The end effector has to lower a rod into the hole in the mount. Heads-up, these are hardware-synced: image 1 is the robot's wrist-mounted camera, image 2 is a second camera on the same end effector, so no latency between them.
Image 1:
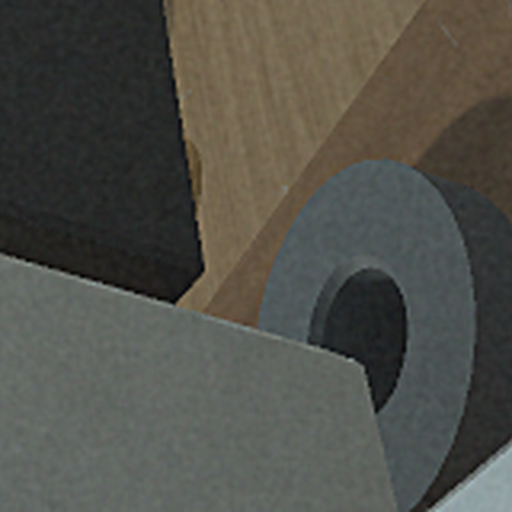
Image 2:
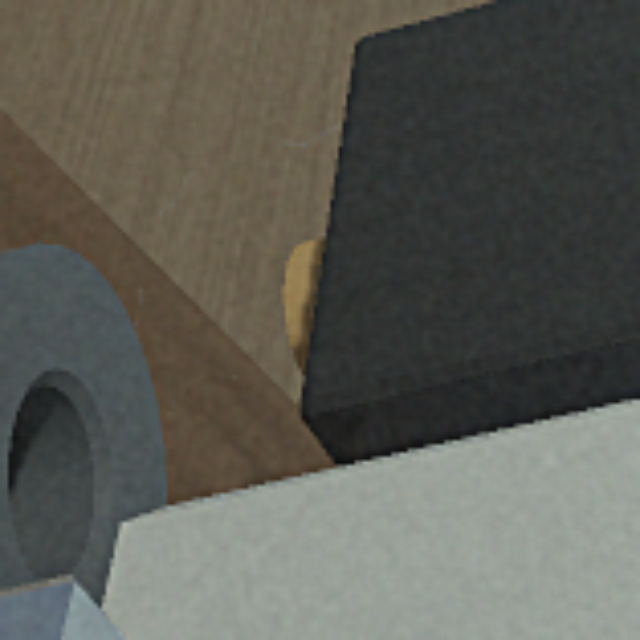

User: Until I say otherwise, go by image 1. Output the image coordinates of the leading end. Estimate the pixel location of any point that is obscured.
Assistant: (172, 195)

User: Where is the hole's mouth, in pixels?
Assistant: (355, 338)

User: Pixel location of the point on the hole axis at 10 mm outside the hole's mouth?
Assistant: (226, 296)

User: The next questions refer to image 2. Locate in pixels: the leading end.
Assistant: (316, 317)

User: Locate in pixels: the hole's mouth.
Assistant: (62, 479)

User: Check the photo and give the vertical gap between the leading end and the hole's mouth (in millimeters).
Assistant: 13

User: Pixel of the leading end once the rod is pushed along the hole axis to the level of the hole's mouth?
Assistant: (90, 365)

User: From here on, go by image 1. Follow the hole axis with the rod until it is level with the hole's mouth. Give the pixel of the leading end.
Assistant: (333, 251)

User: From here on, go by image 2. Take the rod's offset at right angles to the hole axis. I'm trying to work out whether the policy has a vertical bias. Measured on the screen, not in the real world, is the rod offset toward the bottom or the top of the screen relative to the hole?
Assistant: Top

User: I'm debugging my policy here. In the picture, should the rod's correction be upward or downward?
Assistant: Downward

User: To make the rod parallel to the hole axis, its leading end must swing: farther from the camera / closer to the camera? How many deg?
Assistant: 1.8° closer

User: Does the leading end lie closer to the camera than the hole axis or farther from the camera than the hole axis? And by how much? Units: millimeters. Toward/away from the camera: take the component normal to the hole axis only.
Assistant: 4 mm farther

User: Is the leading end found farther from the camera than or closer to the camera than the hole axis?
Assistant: Farther
